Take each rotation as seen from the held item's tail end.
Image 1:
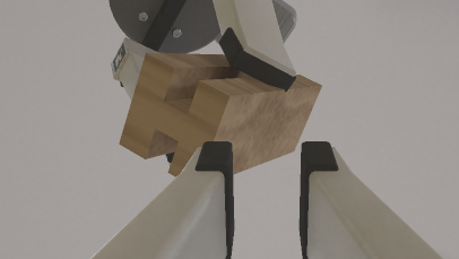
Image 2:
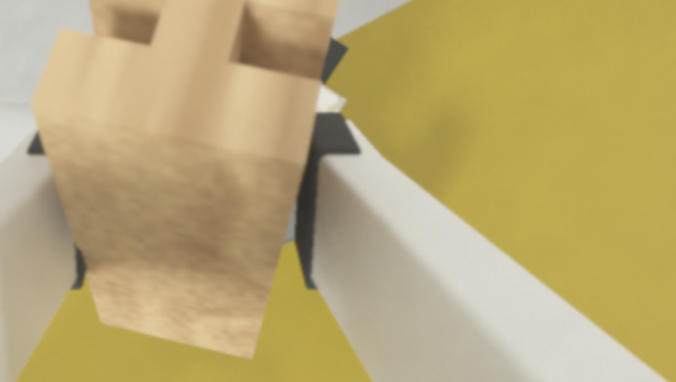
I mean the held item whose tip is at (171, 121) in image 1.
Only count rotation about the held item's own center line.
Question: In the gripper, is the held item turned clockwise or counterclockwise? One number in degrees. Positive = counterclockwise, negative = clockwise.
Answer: -14
